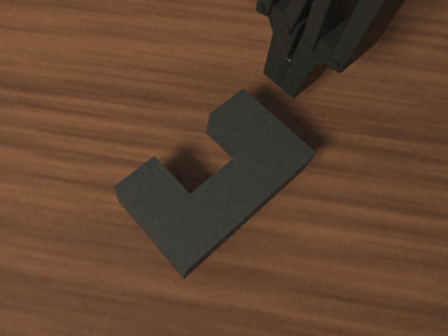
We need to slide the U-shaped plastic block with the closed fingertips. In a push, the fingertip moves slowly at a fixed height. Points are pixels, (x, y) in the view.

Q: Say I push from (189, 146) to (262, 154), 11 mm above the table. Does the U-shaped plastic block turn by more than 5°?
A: Yes.
